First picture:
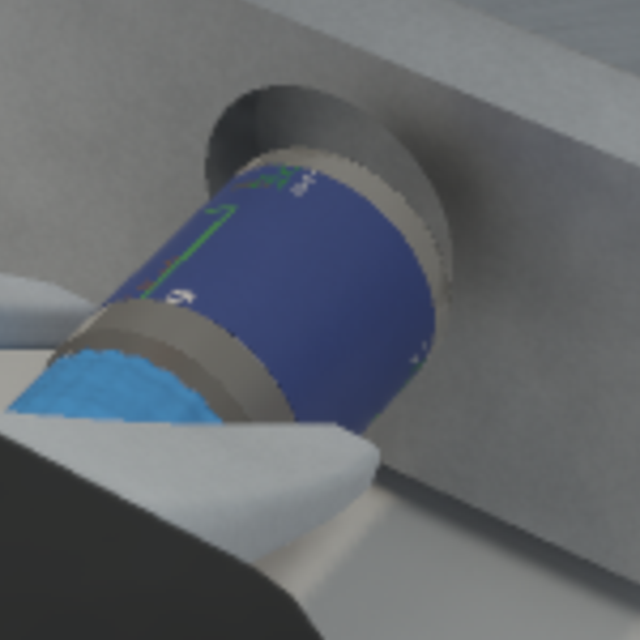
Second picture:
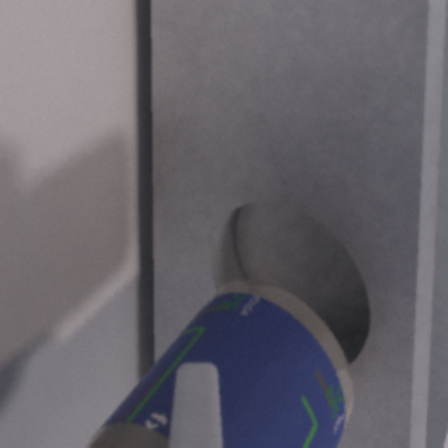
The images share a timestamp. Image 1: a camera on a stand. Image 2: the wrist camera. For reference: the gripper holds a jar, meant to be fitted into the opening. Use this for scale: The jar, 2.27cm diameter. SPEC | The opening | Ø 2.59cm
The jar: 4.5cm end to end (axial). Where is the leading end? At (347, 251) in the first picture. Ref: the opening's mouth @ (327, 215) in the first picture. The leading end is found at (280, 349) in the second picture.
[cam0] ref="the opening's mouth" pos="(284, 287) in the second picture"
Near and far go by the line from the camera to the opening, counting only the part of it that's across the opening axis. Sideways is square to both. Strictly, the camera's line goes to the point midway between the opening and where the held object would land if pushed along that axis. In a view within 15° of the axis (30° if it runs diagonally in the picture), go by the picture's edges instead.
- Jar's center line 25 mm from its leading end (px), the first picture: (193, 410)
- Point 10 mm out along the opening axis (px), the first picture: (264, 273)
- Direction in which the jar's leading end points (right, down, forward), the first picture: [0.51, -0.40, 0.76]
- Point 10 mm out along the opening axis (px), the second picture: (252, 331)
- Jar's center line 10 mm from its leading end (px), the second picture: (245, 405)
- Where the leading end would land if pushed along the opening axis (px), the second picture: (295, 325)
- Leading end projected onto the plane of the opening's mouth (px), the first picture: (379, 221)
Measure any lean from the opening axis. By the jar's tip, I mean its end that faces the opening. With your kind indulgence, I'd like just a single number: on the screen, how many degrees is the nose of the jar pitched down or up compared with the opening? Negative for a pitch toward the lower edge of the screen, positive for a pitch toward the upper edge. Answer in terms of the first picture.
+2°
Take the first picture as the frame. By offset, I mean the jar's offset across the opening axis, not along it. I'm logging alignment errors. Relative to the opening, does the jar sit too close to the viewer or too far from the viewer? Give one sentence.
It sits too close to the viewer.
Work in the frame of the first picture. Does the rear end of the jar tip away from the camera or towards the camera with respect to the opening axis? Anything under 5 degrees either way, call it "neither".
neither
